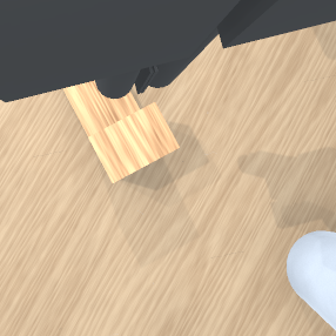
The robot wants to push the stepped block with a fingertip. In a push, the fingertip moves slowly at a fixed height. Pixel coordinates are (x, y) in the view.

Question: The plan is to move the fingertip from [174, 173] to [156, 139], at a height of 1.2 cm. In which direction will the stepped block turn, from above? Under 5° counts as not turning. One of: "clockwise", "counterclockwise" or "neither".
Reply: counterclockwise
